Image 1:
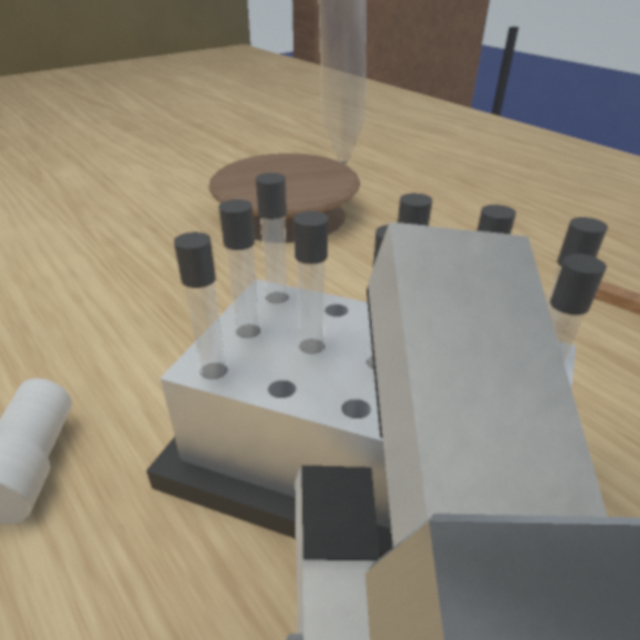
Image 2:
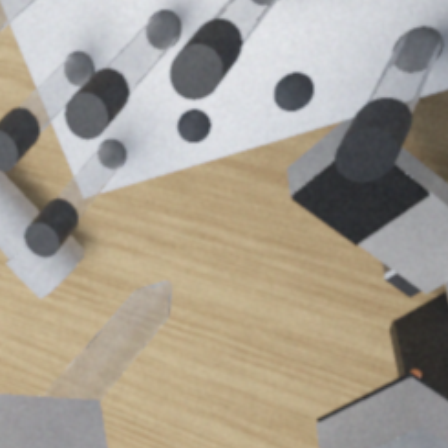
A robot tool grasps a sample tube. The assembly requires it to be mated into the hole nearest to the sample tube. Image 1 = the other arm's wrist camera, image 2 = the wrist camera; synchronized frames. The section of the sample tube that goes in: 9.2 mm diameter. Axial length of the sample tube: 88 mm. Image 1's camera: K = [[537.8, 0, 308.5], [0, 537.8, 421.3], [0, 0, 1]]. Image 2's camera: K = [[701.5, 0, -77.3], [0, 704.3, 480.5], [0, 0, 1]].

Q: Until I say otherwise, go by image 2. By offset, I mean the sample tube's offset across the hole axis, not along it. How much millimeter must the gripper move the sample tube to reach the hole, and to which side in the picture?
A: 1.9 mm to the right
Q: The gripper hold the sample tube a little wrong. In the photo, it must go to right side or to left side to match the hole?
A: Right side
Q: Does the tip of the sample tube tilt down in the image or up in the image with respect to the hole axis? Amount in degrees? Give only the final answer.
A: 1° down
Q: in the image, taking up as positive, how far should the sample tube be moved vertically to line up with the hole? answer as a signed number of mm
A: +7.0 mm
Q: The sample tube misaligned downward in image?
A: Yes
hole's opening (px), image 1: [356, 408]
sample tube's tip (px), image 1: [343, 162]
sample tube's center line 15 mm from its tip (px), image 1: [343, 85]
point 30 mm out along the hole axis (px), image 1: [361, 332]
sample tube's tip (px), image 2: [167, 285]
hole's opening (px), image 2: [293, 92]
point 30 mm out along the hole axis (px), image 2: [257, 149]
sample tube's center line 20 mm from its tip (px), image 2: [123, 337]
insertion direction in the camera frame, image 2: [0.53, -0.71, 0.46]
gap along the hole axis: 77.6 mm
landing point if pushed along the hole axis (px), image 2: [274, 116]
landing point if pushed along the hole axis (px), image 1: [335, 413]
